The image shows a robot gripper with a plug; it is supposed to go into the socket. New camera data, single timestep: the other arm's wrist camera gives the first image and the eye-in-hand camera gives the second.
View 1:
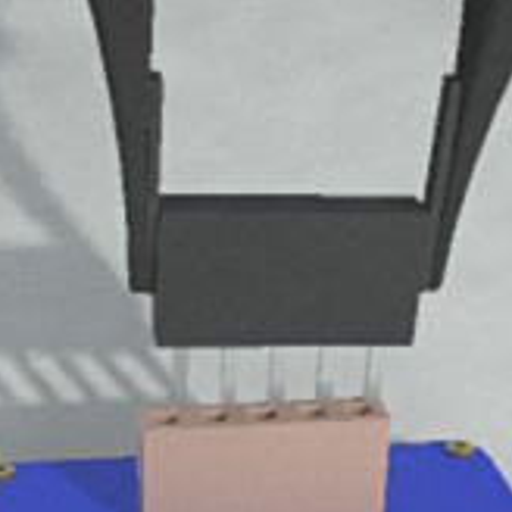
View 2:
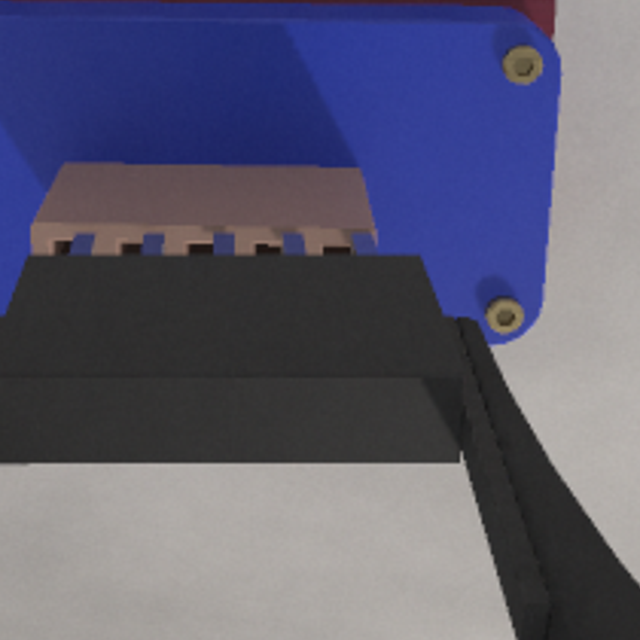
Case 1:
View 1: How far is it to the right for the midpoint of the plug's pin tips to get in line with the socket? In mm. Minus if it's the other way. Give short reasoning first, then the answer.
Leading end at (275, 400), socket at (262, 413)
Gap along the axis ≈ 0.9 mm
Pushed straight in, it lands at (275, 405)
Its miss has a component of 12.3 px to the right
Scale that way ≈ 6.12 px/mm
Offset = 12.3 / 6.12 = 2.0 mm
So: -2.0

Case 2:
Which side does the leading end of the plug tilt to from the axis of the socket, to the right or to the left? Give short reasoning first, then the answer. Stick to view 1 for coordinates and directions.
Leading end at (275, 400)
30 mm back along its center line: (290, 224)
If it were straight, that would be at (281, 223)
The difference has a component of 8.7 px to the right
At about 6.55 px/mm, that's 8.7 / 6.55 = 1.3 mm
Its tail end leans asin(1.3 / 30) = 2° that way, so its leading end points to the left
So: left

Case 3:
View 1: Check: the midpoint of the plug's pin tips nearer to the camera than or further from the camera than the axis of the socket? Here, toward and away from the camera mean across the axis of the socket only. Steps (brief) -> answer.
View 1: leading end at (275, 400), socket at (262, 413)
View 2: leading end at (223, 241), socket at (202, 259)
Let g be the gap along the axis, d the offset away from view 1's camera, and s the offset to the right in view 1
s ≈ 2.0 mm
In view 1 it looks 2.1 mm out along the axis: 0.9 g + 0.44 d = 2.1
In view 2 it looks -2.3 mm out along the axis: 0.44 g - 0.89 d + 0.05 s = -2.3
Solving: g = 0.8 mm, d = 3.1 mm
So: further

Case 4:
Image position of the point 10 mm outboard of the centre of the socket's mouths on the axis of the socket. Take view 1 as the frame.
(264, 356)

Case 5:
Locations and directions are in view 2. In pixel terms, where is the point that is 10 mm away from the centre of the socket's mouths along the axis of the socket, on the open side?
(197, 300)

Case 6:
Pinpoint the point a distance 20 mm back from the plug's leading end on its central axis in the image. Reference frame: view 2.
(224, 335)

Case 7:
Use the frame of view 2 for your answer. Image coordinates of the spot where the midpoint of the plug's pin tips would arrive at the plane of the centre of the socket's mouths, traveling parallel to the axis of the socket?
(223, 238)
